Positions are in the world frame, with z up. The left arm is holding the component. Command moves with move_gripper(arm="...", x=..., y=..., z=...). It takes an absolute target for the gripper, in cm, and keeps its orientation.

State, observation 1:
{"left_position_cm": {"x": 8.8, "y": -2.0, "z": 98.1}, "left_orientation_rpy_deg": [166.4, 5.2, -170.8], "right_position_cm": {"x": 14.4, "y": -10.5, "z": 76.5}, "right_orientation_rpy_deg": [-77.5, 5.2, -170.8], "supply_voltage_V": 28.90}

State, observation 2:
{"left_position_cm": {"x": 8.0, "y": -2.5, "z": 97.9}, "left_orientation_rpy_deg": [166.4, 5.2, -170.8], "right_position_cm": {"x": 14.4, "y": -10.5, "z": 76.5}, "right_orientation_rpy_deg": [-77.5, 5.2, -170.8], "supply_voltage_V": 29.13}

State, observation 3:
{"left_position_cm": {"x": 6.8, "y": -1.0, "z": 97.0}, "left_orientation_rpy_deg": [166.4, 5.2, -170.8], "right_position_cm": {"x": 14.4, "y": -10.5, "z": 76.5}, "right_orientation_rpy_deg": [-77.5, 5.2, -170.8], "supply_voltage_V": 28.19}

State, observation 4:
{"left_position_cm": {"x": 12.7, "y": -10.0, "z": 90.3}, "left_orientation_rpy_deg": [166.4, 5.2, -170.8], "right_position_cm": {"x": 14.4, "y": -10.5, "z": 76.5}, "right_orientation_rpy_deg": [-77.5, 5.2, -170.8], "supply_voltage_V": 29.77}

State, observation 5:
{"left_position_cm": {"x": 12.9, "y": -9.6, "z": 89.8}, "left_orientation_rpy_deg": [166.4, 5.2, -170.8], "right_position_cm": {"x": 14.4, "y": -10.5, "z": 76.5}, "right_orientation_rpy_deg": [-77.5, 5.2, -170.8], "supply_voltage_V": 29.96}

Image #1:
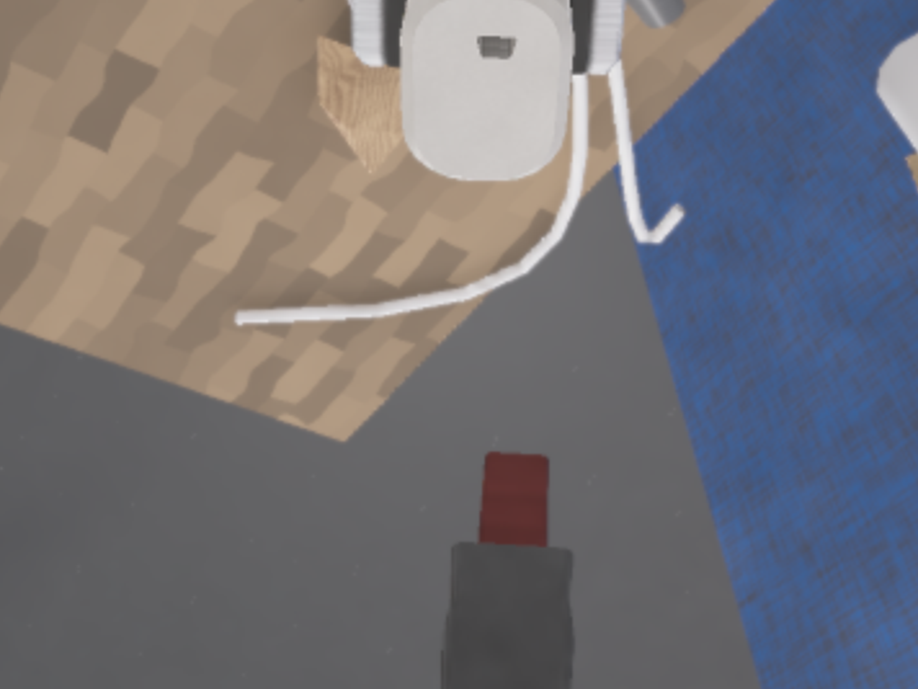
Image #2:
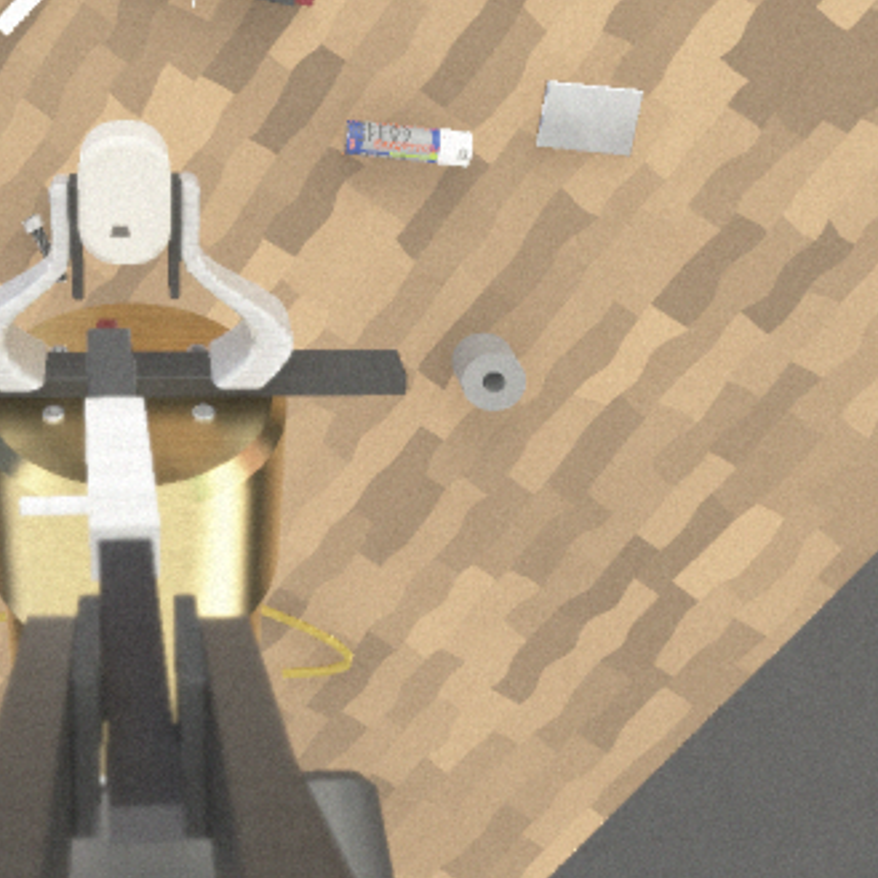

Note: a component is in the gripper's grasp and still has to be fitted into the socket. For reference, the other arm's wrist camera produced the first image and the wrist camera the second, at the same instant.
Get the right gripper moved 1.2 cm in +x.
move_gripper(arm="right", x=15.6, y=-10.5, z=76.5)
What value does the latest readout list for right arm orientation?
[-77.5, 5.2, -170.8]
